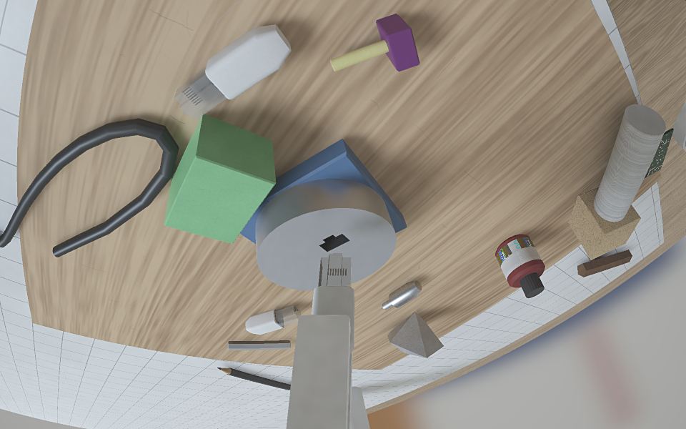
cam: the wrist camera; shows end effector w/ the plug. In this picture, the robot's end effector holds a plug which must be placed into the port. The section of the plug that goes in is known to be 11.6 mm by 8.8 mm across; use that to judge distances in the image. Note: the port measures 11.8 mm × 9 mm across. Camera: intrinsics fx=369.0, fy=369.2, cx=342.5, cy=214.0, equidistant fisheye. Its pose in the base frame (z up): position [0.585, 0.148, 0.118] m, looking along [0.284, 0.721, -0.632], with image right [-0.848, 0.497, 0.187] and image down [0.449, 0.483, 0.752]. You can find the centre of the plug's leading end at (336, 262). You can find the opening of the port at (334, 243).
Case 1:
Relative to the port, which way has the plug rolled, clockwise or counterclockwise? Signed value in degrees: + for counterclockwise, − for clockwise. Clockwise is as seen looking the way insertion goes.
-28
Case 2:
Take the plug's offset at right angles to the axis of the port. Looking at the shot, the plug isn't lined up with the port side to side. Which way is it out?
Left
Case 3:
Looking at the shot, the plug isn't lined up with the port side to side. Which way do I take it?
Right
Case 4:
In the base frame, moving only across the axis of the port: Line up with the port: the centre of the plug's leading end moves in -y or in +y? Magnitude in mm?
+y, 8.1 mm
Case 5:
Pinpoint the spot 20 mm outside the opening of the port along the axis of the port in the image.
(343, 282)
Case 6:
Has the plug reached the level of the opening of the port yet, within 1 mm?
no
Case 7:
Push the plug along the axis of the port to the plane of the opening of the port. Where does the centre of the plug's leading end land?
(330, 231)
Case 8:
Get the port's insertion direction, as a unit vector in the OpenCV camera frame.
[-0.19, -0.75, 0.63]
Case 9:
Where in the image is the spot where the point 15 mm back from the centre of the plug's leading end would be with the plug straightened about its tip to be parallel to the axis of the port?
(343, 296)
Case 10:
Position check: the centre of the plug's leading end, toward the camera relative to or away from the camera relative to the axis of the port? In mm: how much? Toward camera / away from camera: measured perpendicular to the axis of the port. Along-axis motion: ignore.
toward, 8.6 mm
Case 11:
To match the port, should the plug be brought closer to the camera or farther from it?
Farther
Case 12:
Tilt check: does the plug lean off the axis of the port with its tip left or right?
right
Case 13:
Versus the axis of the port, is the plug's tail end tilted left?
yes
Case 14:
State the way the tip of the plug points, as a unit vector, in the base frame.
[-0.14, 0.20, -0.97]
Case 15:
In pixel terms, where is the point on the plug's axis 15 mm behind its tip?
(334, 294)
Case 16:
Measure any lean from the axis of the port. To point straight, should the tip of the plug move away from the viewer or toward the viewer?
toward
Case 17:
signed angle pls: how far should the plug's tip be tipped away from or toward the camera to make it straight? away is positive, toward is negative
-7°
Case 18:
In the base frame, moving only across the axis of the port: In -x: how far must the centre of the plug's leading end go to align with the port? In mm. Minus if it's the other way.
-2.8
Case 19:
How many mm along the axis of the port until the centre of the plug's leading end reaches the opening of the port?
15.1 mm
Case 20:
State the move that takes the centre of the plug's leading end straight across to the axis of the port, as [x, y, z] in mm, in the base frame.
[2.8, 8.1, 0.0]
